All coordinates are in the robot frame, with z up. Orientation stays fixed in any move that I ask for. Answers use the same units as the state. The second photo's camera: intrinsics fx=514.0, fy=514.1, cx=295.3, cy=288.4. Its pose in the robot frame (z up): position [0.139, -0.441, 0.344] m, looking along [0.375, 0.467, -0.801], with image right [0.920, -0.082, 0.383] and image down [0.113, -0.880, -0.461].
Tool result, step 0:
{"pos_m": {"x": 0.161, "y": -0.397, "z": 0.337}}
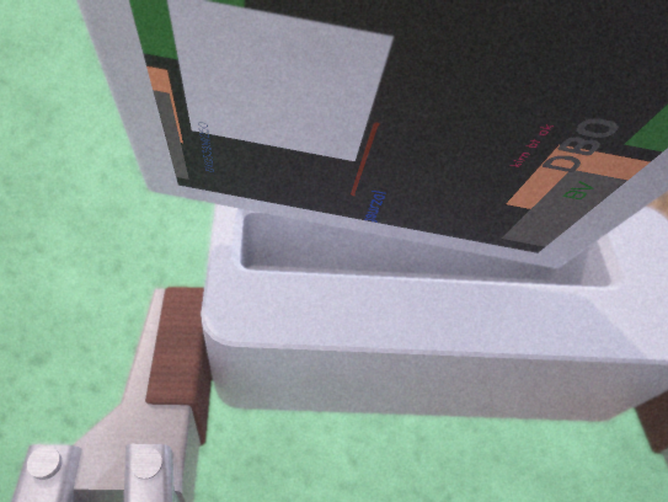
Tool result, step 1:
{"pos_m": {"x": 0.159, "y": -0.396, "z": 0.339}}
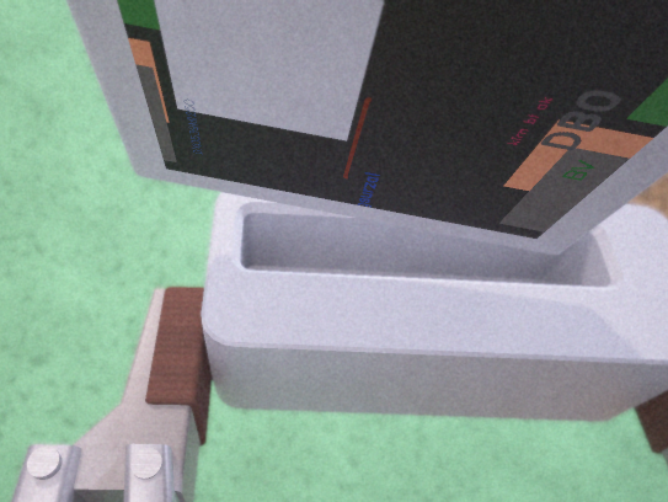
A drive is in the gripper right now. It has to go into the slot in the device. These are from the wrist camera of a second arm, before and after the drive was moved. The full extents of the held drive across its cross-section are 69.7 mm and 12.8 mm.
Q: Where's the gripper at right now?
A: {"x": 0.159, "y": -0.396, "z": 0.339}
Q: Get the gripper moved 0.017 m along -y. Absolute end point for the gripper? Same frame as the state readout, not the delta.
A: {"x": 0.159, "y": -0.413, "z": 0.339}
